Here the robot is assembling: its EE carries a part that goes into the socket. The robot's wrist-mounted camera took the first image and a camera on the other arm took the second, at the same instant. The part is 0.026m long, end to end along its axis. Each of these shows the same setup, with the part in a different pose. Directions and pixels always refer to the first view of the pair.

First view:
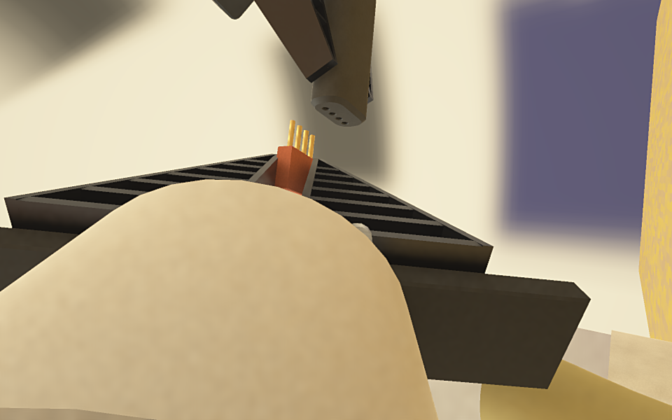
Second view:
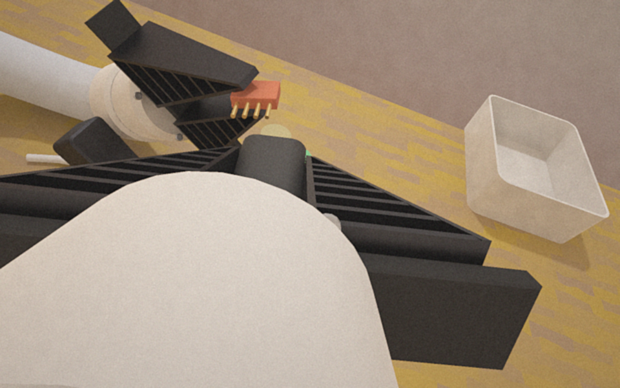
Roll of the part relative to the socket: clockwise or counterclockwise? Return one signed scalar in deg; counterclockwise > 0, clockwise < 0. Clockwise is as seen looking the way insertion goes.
-6.0

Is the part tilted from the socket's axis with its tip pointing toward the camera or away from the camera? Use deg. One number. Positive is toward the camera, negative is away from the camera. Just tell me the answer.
0.0

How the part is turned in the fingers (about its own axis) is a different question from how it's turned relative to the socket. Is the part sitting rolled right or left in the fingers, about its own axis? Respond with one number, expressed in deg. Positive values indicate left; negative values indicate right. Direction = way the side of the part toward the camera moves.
28.3
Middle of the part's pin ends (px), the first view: (303, 128)
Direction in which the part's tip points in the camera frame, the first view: [0.09, -0.98, 0.15]
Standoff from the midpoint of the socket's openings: 9.6 mm

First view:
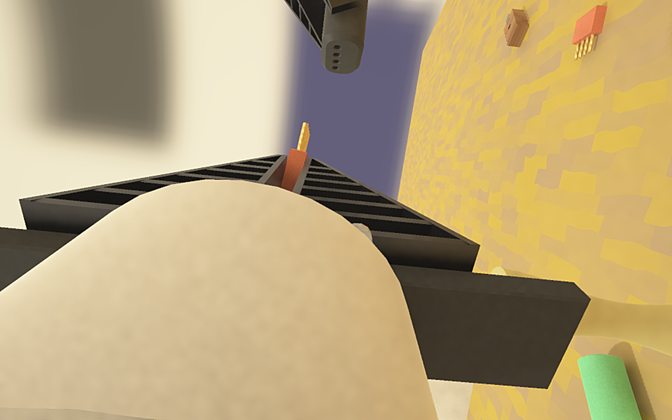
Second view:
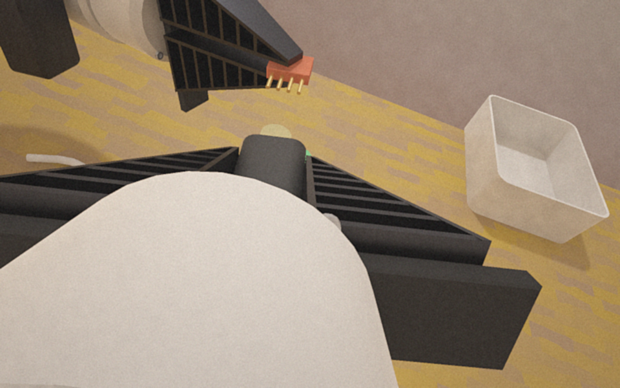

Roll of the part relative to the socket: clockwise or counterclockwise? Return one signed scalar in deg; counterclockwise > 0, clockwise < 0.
0.0

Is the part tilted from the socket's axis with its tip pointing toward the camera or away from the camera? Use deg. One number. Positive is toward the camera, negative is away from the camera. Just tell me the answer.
5.6

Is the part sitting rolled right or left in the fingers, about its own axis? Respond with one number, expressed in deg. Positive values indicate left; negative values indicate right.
0.3
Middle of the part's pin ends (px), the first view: (306, 128)
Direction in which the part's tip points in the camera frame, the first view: [0.23, -0.97, 0.03]
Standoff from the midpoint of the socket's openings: 30.2 mm
